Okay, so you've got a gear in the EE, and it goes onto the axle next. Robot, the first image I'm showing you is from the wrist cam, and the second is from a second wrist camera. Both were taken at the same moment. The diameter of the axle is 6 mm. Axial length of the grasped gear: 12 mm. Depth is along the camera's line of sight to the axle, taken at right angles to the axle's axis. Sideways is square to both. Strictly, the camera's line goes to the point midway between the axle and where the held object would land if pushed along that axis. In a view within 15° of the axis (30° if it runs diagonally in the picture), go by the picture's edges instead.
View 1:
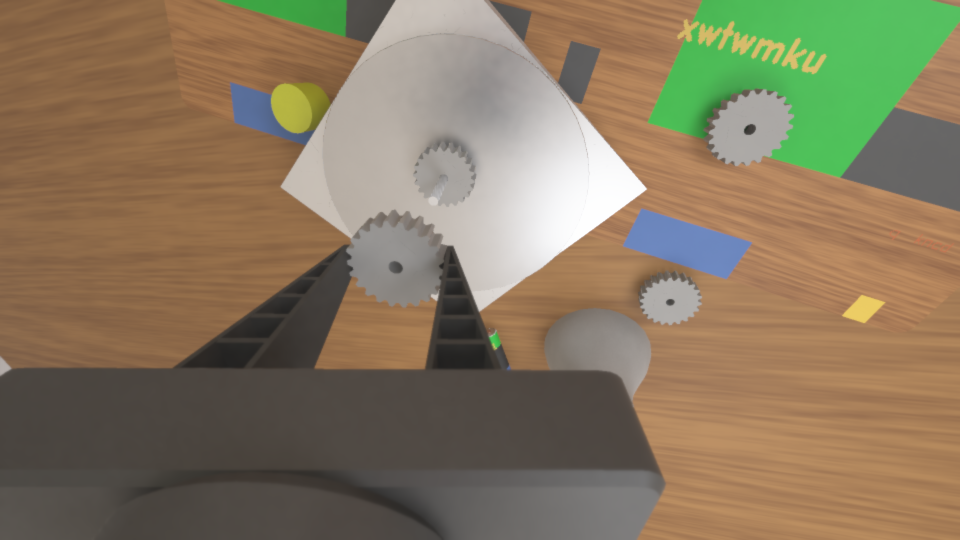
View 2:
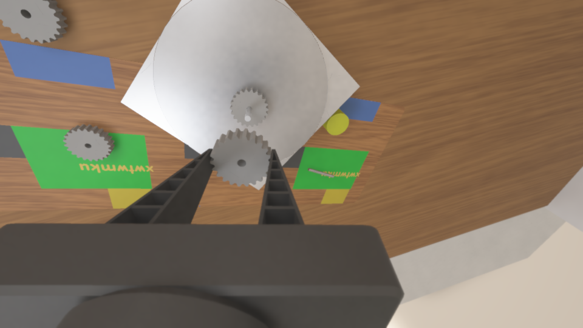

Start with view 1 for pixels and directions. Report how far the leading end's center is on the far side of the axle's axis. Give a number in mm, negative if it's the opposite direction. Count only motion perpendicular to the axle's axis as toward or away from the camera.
-5.6

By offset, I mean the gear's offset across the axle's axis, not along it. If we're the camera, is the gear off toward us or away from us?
toward us

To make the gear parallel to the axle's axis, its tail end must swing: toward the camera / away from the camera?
away

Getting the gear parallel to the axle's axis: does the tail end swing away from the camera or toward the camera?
away

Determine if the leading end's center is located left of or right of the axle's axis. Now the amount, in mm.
left, 2.5 mm

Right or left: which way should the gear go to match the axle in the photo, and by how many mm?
Right, 2.5 mm

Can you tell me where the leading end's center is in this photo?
[402, 253]

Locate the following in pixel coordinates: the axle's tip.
[433, 201]

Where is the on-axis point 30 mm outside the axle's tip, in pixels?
[421, 225]

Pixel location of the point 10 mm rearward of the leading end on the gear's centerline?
[396, 265]

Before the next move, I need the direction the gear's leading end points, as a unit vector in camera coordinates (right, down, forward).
[0.07, -0.52, 0.85]

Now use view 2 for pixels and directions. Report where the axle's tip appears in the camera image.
[247, 118]

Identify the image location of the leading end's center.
[243, 154]

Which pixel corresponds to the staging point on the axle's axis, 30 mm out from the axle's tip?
[245, 129]

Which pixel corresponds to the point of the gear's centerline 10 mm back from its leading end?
[241, 161]

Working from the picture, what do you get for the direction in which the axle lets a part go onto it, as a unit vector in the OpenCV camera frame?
[-0.12, -0.48, 0.87]

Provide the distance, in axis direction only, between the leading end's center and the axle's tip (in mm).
66.6 mm

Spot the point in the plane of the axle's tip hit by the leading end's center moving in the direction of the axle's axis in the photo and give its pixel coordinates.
[247, 124]

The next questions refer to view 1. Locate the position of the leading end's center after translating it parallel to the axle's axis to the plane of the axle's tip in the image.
[433, 191]

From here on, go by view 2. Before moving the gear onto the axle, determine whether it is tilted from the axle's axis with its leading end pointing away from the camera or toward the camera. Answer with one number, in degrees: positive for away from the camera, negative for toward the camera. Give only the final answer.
-5

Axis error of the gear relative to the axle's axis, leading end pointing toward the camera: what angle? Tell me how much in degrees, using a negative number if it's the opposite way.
5

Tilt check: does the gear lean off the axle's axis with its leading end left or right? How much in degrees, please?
0 degrees
